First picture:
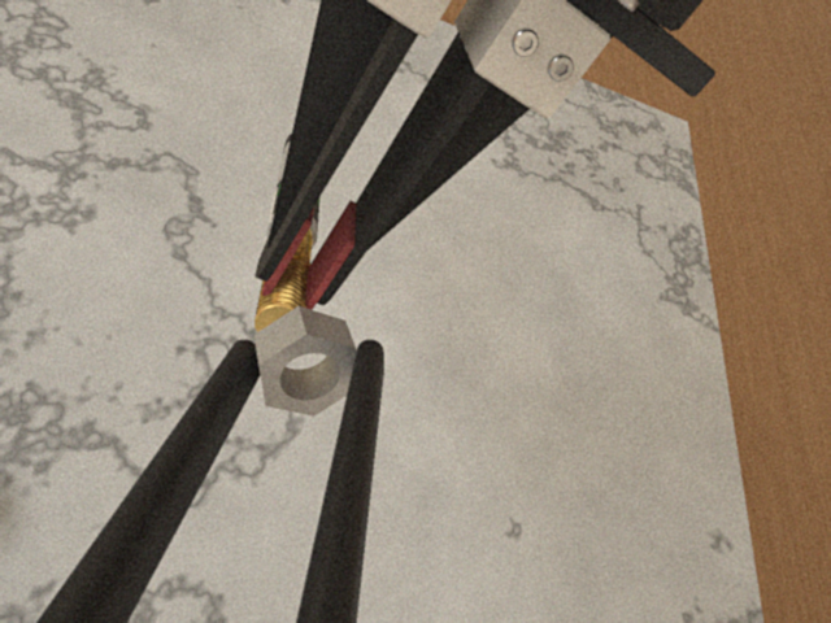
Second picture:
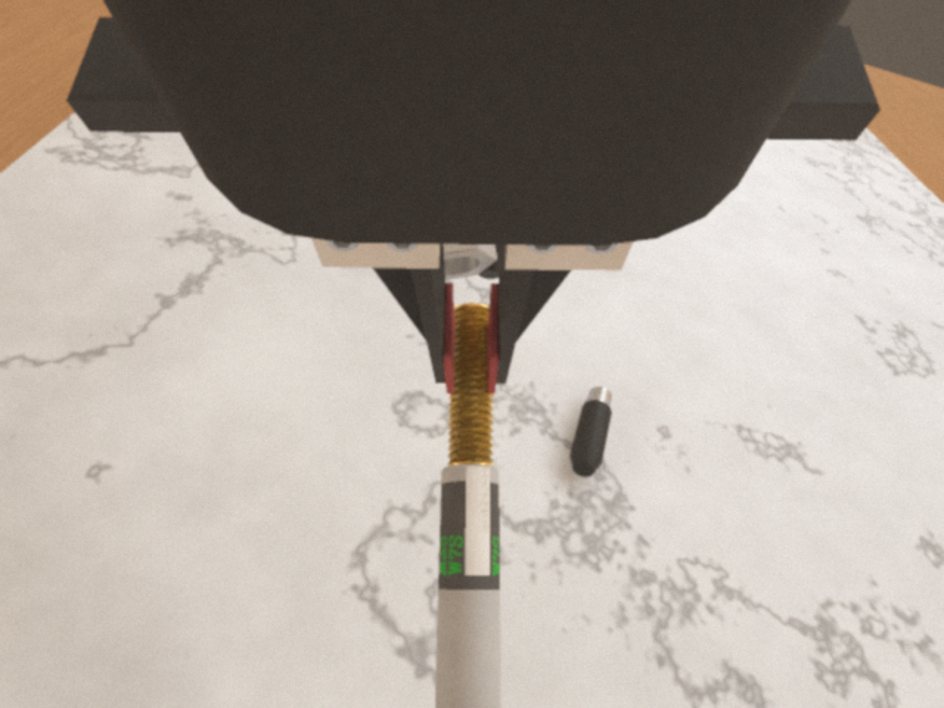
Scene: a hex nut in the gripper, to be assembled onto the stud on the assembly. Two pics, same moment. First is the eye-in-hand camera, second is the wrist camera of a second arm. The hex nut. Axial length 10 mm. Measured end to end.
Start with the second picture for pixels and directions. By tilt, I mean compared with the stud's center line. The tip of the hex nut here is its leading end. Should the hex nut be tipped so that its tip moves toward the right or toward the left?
Its tip should move toward the left.
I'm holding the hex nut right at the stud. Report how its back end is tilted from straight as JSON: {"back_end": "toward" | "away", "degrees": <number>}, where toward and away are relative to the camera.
{"back_end": "toward", "degrees": 6.5}
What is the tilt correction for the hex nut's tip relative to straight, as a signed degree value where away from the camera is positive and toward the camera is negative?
-6.5°
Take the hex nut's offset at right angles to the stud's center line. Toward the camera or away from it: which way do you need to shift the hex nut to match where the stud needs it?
Away
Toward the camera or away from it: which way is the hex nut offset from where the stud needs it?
Toward
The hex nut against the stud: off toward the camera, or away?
toward the camera
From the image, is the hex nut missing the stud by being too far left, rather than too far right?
Yes
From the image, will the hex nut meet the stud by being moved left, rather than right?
No
